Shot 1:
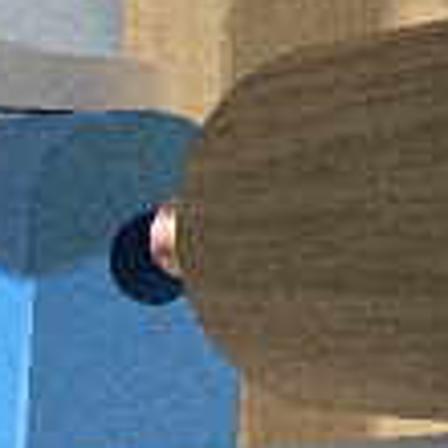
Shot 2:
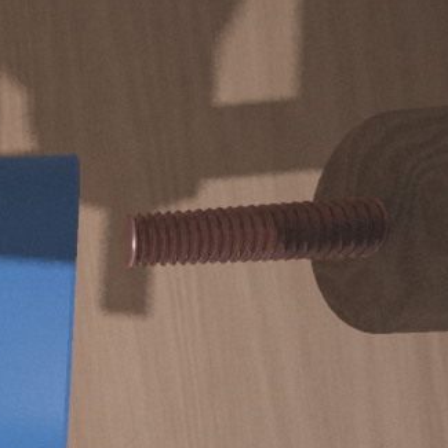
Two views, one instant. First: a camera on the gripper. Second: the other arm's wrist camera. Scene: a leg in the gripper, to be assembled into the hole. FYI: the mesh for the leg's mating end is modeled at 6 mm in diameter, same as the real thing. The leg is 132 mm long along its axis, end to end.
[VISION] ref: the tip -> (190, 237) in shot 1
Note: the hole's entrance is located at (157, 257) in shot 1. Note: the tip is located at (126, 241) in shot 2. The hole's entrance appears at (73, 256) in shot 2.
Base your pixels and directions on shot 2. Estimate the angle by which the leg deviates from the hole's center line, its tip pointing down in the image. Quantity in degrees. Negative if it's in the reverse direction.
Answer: 4
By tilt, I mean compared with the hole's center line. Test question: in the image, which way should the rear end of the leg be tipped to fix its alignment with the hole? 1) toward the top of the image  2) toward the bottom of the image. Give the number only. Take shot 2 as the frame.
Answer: 2
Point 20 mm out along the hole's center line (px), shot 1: (285, 277)
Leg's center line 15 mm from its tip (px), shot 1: (294, 231)
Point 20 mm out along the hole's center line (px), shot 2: (278, 259)
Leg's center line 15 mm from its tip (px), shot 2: (284, 231)
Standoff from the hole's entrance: 5.5 mm
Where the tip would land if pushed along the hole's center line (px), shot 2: (73, 240)
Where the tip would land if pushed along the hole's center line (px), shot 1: (158, 233)
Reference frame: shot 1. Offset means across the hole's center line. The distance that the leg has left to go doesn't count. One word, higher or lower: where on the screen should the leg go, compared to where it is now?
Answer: lower
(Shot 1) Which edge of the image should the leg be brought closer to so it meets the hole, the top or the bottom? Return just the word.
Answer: bottom
